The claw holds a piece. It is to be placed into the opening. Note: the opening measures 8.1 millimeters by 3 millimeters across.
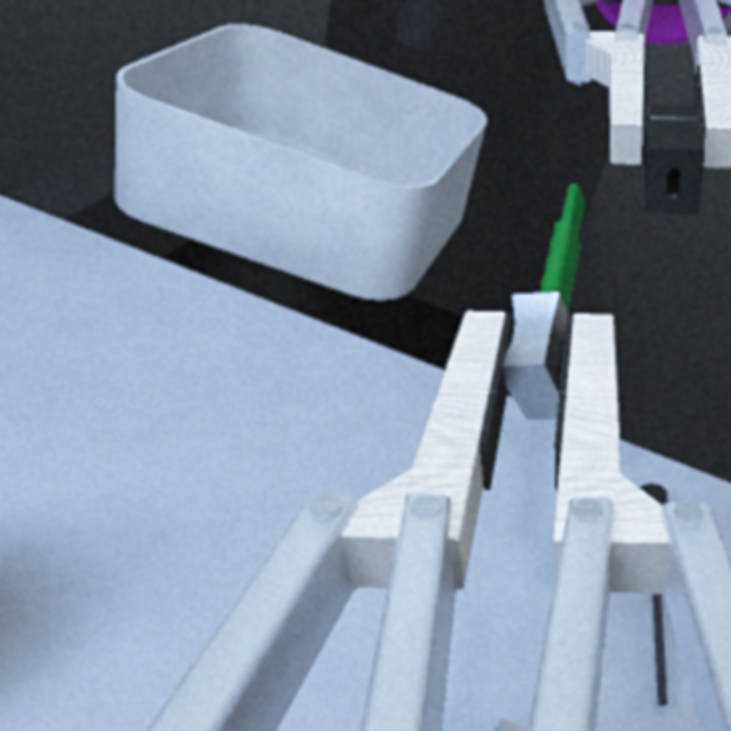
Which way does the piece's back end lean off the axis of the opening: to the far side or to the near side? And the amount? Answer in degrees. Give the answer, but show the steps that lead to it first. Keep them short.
If it were straight, the piece would be seen about 34° from end-on
It's seen about 46° from end-on
Its back end leans 46 - 34 = 12° to the far side, so its tip points to the near side
Final answer: 12° to the far side

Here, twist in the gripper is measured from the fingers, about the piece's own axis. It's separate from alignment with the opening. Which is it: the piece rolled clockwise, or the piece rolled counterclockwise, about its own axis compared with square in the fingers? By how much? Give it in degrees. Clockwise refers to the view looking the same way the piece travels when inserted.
14° counterclockwise

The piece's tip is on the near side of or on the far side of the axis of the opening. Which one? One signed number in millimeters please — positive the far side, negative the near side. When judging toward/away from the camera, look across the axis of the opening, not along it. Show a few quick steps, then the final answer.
Tip at [577, 194], opening at [674, 182]
Gap along the axis ≈ 11.6 mm
Pushed straight in, it lands at [580, 168]
Its miss has a component of 9.8 px to the near side
Scale that way ≈ 3.39 px/mm
Offset = 9.8 / 3.39 = 2.9 mm
Final answer: -2.9

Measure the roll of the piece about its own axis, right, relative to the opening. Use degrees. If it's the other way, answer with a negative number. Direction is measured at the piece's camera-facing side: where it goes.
-14

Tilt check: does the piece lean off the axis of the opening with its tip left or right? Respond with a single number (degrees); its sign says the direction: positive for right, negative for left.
+5

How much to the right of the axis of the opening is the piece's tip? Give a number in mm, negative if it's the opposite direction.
-23.6

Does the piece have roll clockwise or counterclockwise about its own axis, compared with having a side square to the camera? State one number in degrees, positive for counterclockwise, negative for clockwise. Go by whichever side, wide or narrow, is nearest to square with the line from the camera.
+24
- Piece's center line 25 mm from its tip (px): [560, 274]
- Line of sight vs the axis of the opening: 33°
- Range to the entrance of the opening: 21.6 cm
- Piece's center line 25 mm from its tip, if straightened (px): [569, 259]
